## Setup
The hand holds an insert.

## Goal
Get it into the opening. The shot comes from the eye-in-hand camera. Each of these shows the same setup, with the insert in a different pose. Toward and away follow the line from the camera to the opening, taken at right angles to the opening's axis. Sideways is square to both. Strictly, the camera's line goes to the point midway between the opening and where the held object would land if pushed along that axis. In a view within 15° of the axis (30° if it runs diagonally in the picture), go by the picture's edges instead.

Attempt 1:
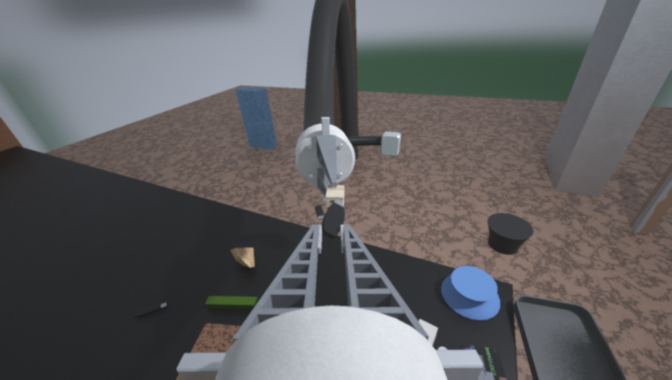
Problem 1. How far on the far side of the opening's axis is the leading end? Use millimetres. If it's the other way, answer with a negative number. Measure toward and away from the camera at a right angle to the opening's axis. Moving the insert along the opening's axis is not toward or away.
-5.3
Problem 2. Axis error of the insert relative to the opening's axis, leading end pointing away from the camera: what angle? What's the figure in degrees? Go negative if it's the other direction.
0.1
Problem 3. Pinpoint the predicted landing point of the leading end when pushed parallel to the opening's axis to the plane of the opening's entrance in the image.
(339, 196)

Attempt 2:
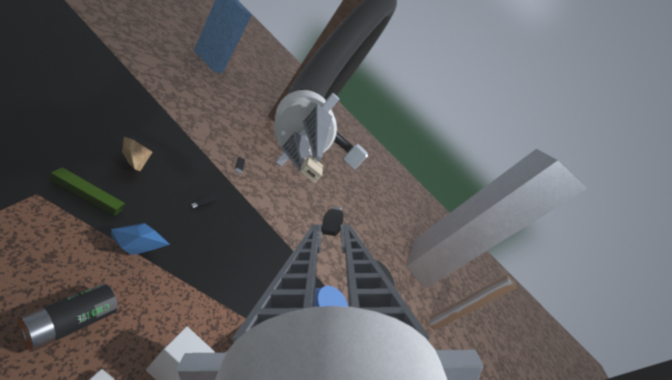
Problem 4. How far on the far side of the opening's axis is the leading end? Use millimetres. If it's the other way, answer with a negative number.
21.2
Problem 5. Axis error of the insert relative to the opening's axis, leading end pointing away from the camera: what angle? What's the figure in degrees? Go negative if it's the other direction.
8.5
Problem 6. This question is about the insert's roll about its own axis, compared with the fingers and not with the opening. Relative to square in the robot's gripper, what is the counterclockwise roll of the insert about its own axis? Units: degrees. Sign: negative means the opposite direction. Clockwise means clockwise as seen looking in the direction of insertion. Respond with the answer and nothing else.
-6.6
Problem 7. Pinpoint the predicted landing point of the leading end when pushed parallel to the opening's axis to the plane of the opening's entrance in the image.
(336, 200)

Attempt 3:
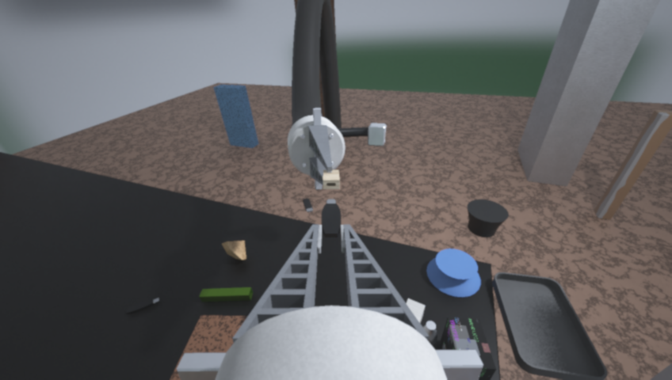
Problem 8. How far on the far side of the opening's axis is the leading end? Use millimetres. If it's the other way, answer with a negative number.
0.0
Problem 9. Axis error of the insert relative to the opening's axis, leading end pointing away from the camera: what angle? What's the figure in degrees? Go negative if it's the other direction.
0.0
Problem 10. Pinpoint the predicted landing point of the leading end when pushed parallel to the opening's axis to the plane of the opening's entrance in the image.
(331, 184)

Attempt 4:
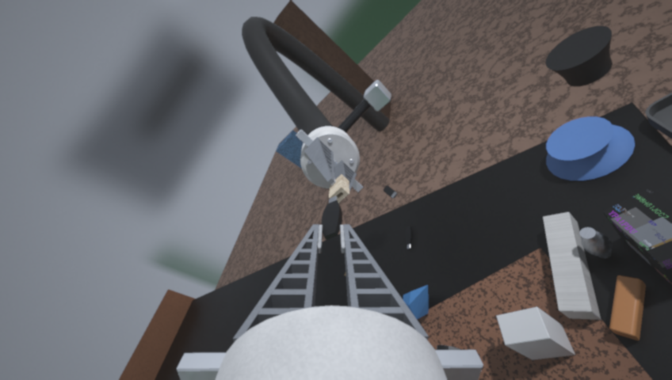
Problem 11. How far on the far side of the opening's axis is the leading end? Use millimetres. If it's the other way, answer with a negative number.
-3.8
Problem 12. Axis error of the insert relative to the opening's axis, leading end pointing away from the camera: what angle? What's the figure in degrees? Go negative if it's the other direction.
0.0
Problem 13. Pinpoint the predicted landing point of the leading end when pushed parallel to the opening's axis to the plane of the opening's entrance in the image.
(333, 191)

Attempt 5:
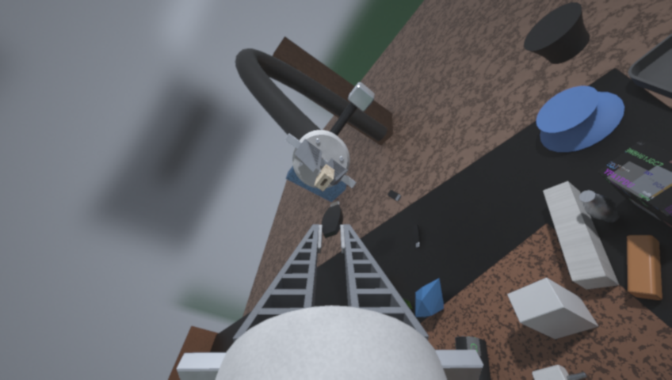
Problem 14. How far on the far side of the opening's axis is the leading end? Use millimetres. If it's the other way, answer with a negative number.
6.9
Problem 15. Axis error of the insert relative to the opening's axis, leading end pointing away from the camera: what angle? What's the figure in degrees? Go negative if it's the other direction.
1.5
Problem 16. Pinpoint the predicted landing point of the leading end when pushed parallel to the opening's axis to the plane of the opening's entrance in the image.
(335, 191)

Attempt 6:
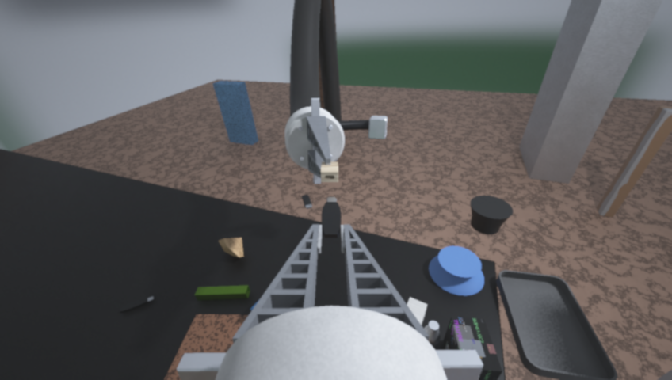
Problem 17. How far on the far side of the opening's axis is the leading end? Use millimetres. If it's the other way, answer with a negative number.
8.9
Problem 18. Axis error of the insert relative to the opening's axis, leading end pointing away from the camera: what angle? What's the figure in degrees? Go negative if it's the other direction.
-2.1
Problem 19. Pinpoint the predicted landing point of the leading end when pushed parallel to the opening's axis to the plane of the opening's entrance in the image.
(331, 187)

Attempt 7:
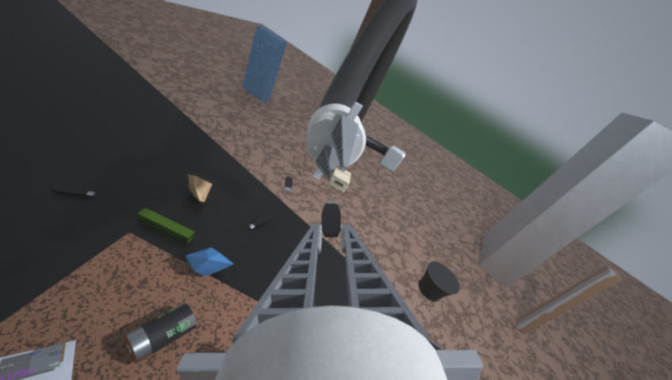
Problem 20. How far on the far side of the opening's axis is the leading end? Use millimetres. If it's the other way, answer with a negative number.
8.3
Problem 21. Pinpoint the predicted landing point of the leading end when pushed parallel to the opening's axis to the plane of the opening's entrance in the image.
(333, 192)

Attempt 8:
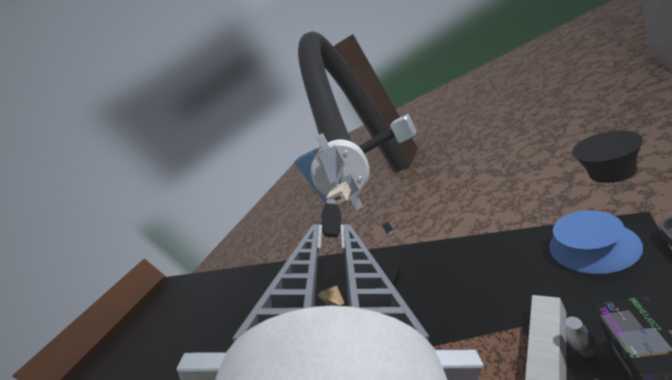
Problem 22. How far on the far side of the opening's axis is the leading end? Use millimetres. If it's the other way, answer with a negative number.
-1.9
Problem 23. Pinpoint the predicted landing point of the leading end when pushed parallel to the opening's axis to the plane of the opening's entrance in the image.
(333, 195)
